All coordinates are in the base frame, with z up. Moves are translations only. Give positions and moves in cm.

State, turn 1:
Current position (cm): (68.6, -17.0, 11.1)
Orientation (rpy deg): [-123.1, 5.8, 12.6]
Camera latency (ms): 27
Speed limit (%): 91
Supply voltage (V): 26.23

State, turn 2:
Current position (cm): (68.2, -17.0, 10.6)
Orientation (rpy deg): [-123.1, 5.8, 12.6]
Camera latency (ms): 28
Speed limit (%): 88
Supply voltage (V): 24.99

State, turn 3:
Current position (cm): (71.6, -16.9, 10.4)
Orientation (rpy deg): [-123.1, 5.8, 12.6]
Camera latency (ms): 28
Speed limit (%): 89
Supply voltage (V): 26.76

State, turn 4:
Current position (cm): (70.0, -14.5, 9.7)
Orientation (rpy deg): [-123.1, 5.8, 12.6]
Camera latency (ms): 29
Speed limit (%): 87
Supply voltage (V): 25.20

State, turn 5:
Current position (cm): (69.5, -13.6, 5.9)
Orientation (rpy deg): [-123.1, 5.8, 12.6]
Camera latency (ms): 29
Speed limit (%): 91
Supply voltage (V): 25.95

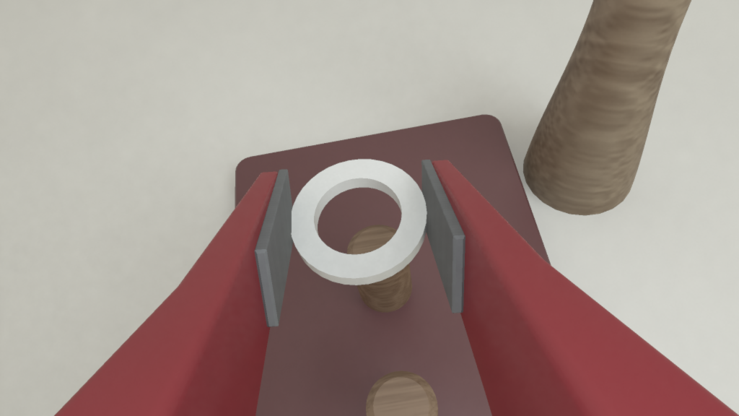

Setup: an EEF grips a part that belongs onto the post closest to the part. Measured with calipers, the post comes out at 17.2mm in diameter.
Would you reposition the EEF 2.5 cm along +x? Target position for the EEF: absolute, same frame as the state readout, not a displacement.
(72.0, -13.6, 5.9)
